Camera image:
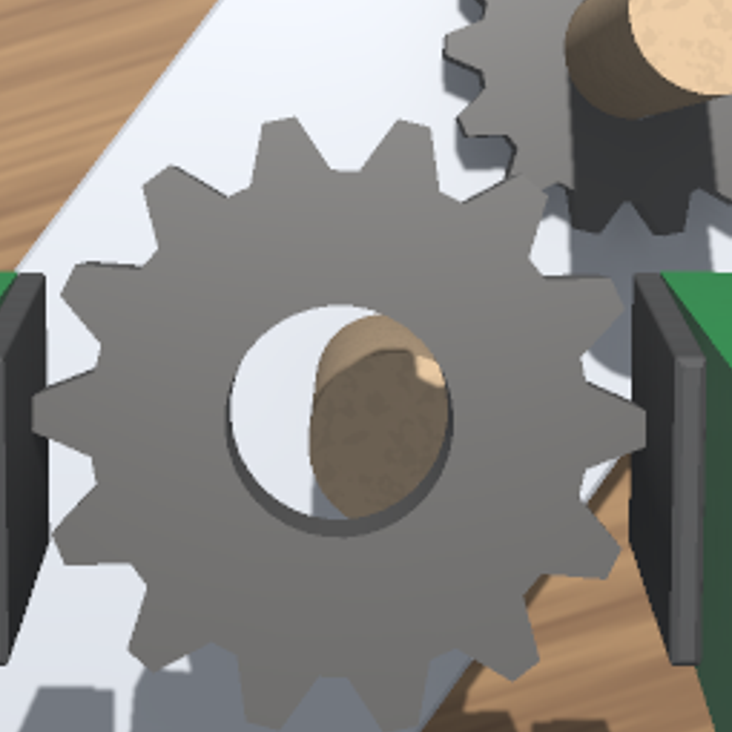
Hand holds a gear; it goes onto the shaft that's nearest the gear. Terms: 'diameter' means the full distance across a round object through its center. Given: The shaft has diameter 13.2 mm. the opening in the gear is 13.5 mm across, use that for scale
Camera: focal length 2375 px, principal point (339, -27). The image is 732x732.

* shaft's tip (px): (396, 442)
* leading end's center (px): (339, 409)
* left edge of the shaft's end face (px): (308, 442)
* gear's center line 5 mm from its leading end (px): (339, 416)
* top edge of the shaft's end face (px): (396, 353)
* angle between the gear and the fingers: 12°
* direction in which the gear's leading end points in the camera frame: [0.00, 0.09, 1.00]
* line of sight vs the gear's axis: 5°
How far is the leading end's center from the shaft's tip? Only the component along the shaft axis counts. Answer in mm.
Can't tell exactly from nearly end-on: about 26 to 45 mm. A look from the side would settle it.
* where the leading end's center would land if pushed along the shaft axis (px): (339, 374)
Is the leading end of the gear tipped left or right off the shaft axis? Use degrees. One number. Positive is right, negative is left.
0
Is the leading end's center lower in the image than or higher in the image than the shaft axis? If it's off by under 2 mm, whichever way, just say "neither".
higher
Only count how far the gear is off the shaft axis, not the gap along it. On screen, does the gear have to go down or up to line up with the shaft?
Down
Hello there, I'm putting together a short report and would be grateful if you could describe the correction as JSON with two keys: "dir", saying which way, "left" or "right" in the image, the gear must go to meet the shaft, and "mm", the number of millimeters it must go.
{"dir": "right", "mm": 4.3}
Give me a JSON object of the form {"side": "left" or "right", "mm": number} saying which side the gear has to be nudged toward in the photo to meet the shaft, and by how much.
{"side": "right", "mm": 4.3}
